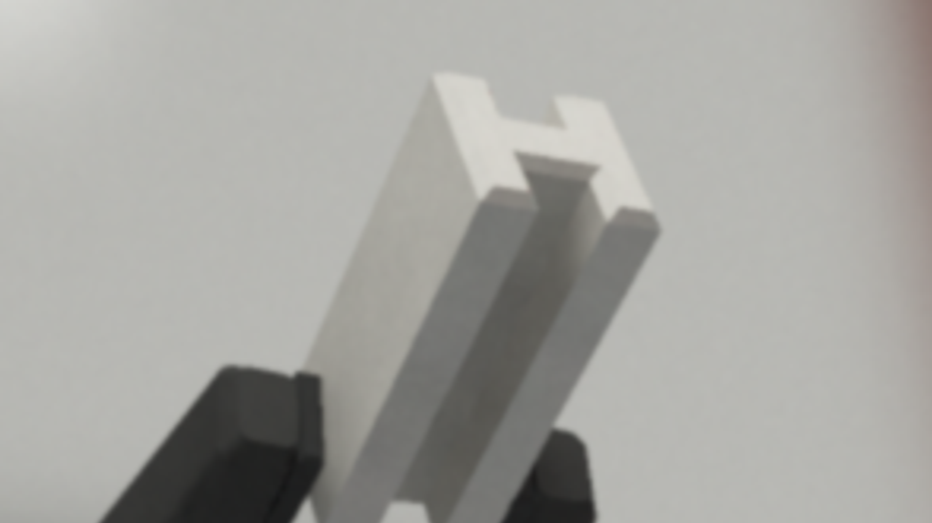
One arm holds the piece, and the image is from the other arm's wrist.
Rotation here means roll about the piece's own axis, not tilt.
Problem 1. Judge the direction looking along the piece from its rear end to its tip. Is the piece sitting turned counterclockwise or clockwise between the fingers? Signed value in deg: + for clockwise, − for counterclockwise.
7
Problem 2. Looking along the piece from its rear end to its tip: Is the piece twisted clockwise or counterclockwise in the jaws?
Clockwise
